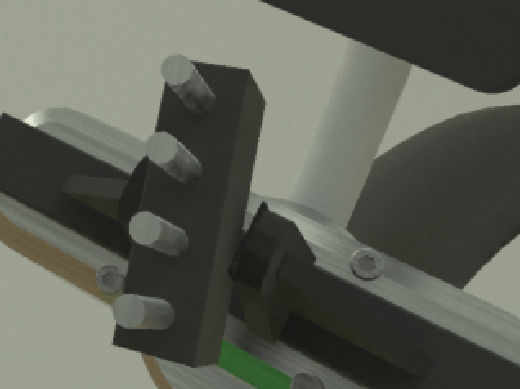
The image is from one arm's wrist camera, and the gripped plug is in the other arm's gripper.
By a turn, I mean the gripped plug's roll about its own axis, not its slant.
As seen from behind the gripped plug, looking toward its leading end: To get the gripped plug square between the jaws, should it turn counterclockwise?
yes
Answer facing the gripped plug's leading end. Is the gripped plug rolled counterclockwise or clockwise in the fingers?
counterclockwise
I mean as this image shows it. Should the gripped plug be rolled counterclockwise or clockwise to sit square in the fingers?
clockwise
